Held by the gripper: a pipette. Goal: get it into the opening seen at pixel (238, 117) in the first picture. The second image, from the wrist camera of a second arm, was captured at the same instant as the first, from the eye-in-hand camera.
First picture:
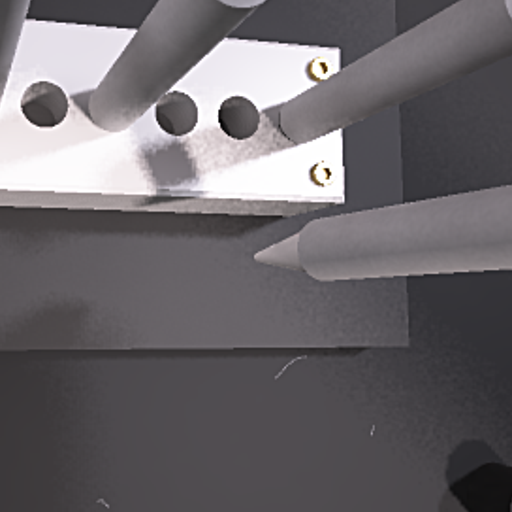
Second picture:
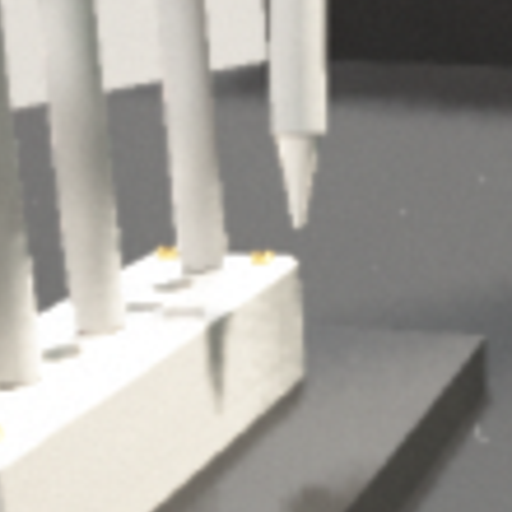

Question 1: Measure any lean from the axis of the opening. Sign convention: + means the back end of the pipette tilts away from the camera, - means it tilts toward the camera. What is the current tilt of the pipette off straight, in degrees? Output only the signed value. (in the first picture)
+11
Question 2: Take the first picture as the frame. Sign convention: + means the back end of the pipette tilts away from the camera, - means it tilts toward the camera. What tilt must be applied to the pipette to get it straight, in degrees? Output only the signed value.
-11
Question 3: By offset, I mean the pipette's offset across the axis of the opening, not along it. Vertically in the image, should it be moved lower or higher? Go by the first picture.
Higher
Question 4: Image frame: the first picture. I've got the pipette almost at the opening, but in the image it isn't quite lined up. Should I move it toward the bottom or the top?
top
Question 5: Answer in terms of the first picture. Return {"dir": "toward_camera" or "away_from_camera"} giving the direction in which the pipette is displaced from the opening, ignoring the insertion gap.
{"dir": "toward_camera"}
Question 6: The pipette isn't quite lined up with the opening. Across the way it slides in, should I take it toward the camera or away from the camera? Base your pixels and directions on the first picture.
away
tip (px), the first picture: [257, 257]
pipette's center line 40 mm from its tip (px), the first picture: [446, 234]
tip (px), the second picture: [298, 227]
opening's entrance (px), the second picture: [172, 286]
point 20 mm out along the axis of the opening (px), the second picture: [162, 184]
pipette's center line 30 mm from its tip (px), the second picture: [297, 58]
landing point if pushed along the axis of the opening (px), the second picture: [303, 299]
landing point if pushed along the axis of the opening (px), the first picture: [228, 261]
